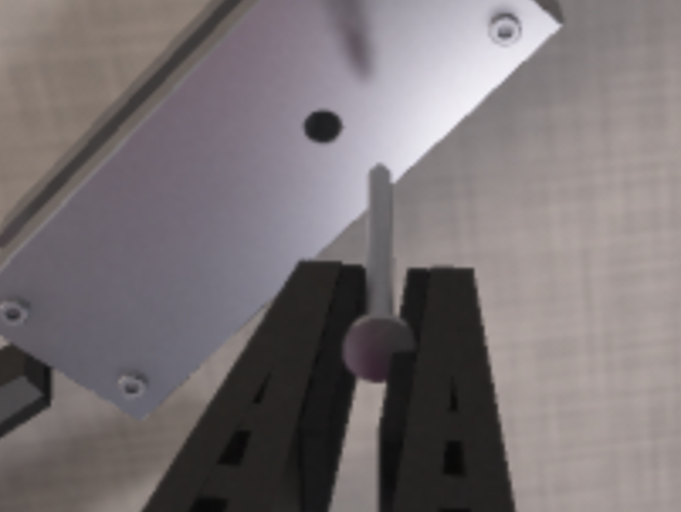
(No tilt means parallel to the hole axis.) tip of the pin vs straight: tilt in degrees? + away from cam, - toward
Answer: +11°

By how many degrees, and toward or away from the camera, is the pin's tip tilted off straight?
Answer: 11 degrees, away from the camera.

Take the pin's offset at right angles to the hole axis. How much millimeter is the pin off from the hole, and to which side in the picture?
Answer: 7.4 mm to the right

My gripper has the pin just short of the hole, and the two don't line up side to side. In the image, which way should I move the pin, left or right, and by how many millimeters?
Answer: Left, 7.4 mm
